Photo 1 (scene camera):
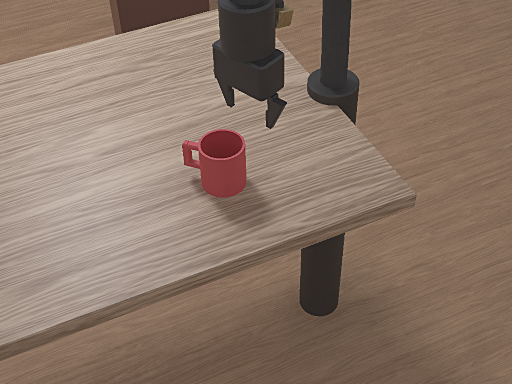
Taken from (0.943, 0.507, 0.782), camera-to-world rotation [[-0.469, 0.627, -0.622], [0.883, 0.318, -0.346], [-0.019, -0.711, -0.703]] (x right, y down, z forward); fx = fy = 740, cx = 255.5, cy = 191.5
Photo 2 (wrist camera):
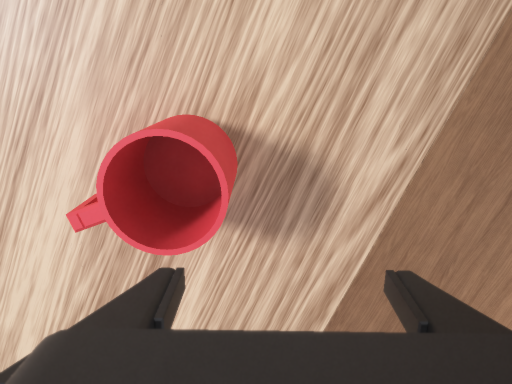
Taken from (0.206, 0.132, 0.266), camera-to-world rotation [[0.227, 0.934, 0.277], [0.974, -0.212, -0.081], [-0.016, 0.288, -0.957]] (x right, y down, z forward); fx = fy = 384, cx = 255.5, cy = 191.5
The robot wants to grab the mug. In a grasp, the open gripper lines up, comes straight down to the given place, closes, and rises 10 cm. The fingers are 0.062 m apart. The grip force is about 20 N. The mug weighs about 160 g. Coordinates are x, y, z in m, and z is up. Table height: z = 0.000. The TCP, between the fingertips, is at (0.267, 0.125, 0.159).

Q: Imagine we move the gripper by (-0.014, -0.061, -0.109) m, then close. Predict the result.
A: A finger hits the mug on the way in.

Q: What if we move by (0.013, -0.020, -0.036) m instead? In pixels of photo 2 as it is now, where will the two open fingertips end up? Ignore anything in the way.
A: (163, 271) and (312, 272)

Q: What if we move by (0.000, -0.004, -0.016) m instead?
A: (183, 257) and (359, 259)

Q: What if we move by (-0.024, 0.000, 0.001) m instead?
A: (161, 209) and (374, 211)

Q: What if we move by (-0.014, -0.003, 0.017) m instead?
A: (146, 264) and (385, 267)

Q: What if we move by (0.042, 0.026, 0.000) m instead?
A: (292, 372) and (477, 375)

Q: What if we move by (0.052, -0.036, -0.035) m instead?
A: (154, 356) and (294, 359)

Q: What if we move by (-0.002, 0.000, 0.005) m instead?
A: (180, 280) and (387, 282)
